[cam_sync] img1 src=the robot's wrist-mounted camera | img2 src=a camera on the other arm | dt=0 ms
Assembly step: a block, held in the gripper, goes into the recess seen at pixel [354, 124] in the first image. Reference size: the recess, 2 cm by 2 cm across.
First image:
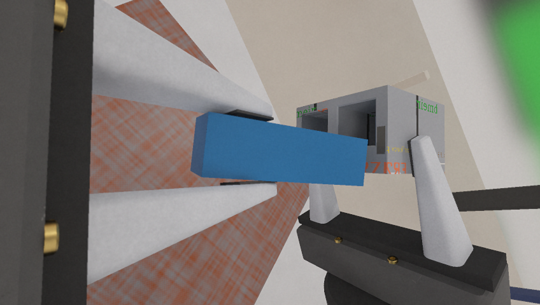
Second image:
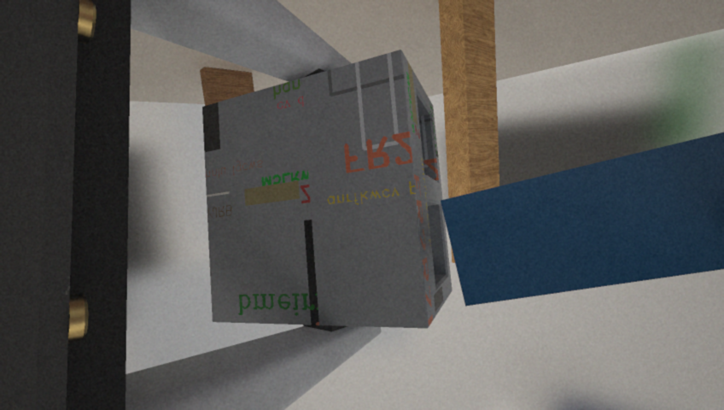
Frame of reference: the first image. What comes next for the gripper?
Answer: Tilt the block's tail end 2° toward the bottom of the picture and 8° to the near side, pivoting on its tip. Twist it 4° counterclockwise, as seen from its tail end. Shift the block 17 mm toward the top of the picture and 4 mm to the far side. Then push it straight in.

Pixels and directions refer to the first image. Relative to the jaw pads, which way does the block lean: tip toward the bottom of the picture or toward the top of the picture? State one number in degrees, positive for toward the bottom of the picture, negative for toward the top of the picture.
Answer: 6

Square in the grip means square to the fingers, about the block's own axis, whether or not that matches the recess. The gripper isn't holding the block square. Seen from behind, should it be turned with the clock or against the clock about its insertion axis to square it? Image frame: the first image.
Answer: It should be turned against the clock.

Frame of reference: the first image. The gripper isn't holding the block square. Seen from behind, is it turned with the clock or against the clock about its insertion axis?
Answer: It's turned with the clock.

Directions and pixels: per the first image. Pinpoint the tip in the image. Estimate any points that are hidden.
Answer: (348, 161)

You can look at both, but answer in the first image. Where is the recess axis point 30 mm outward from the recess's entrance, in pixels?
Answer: (306, 116)

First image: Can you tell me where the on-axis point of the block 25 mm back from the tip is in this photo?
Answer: (301, 156)

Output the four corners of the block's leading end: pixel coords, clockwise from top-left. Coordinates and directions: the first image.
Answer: (335, 140), (368, 139), (363, 186), (331, 180)

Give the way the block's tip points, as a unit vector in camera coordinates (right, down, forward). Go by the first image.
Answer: [0.89, 0.10, 0.45]

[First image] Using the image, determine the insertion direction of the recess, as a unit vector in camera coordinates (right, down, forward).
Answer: [0.82, 0.04, 0.57]

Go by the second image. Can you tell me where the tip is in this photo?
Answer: (456, 251)

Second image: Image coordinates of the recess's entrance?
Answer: (438, 241)

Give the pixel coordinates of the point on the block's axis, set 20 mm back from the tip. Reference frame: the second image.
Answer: (564, 230)

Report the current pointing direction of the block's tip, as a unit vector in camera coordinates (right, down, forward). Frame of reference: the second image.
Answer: [-0.93, 0.24, 0.30]

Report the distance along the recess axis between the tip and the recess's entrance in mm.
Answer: 6 mm

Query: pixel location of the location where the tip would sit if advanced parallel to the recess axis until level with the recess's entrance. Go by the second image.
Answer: (426, 252)

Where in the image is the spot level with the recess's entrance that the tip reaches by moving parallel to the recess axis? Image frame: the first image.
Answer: (357, 161)

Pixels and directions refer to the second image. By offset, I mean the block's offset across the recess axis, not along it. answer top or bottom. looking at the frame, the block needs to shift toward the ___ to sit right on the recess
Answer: top

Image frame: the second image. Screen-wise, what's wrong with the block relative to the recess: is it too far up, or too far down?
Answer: It's too far down on the screen.

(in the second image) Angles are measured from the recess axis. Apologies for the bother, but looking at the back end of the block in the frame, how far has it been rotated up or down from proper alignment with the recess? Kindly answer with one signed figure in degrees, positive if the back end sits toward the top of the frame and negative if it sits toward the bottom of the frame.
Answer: +8°

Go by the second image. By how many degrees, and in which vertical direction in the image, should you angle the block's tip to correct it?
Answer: 8° up
